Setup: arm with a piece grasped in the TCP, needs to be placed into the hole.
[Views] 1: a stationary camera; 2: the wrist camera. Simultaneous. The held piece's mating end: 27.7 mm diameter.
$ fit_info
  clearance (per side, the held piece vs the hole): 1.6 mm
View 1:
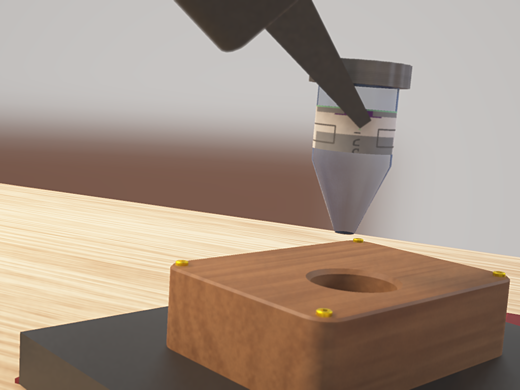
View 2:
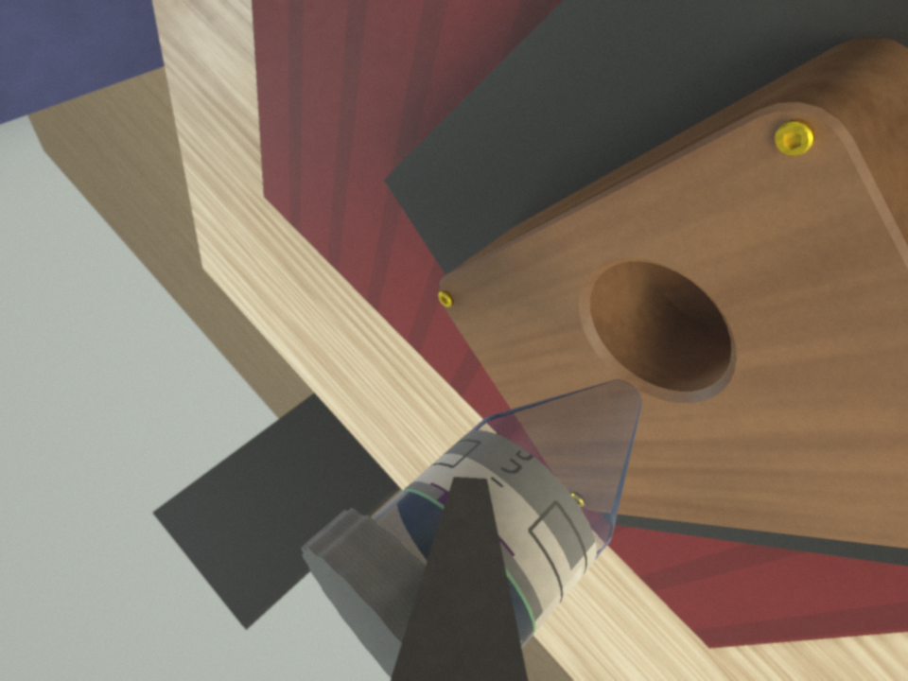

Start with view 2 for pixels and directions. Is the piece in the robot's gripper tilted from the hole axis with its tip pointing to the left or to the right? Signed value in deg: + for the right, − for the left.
+1

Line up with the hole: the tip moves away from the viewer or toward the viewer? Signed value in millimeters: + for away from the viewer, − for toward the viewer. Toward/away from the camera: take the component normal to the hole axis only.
+1.4

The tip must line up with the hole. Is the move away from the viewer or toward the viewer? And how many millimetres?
1.4 mm away

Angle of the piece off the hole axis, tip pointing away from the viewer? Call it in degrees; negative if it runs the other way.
0

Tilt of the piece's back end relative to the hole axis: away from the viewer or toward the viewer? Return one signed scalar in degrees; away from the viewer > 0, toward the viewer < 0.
0

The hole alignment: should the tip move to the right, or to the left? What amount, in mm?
4.4 mm left

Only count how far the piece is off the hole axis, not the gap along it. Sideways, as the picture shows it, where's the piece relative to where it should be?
Too far right
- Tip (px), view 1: (344, 232)
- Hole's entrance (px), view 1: (353, 279)
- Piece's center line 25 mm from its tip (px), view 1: (351, 162)
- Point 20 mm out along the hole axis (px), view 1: (358, 224)
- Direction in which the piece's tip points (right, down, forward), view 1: [-0.08, 0.99, 0.13]
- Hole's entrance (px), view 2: (650, 333)
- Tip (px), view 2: (625, 394)
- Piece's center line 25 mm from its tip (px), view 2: (539, 483)
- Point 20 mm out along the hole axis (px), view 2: (593, 392)
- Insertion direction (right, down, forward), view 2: [0.68, -0.54, 0.49]
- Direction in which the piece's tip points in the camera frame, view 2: [0.70, -0.54, 0.48]
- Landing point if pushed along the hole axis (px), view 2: (671, 344)
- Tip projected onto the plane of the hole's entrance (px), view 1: (340, 278)

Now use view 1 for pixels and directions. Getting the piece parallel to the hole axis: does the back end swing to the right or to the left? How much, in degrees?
1° left

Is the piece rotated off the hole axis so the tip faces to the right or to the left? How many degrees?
1° left
